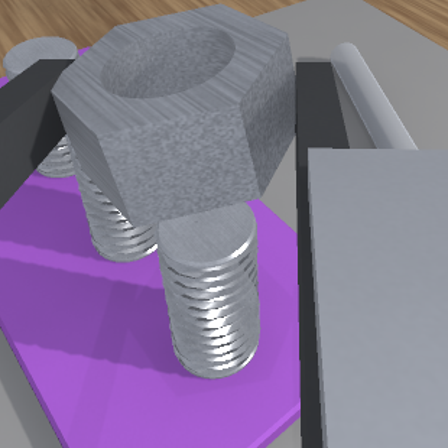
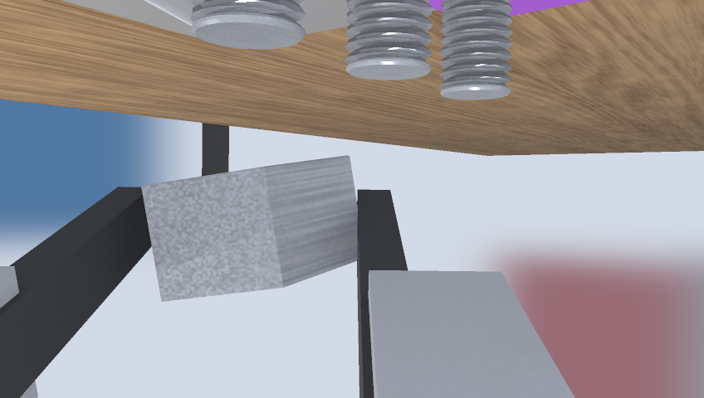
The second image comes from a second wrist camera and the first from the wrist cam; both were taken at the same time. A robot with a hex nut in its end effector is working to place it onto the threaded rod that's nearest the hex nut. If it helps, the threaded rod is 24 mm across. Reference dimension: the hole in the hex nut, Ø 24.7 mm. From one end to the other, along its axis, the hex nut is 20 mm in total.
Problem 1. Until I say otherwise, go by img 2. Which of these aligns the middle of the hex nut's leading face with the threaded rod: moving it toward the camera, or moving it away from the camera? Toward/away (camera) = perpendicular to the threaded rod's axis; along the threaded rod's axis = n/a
away
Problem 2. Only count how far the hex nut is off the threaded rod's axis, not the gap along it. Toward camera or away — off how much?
5.3 mm toward the camera.
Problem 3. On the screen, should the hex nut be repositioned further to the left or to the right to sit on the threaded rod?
It should be repositioned further to the right.
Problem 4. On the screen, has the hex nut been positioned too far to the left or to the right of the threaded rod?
It has been positioned too far to the left.
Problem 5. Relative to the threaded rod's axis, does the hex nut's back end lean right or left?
right
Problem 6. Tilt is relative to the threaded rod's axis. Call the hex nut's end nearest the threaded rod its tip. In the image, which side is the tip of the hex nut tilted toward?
Left
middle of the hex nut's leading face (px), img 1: (194, 146)
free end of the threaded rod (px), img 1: (206, 224)
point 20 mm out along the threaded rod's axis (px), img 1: (200, 159)
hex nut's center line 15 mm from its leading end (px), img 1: (175, 83)
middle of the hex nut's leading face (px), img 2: (241, 171)
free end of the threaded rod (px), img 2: (248, 36)
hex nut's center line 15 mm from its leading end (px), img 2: (254, 245)
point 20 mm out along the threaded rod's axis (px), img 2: (248, 132)
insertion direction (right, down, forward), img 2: [0.01, -1.00, -0.02]
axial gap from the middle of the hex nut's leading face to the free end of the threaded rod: 28.3 mm
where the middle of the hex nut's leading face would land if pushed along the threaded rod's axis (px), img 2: (242, 29)
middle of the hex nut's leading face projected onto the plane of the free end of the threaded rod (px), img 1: (204, 242)
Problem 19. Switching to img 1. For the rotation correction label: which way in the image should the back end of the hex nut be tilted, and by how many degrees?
Right, 9°
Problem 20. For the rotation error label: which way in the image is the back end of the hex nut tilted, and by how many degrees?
Left, 9°
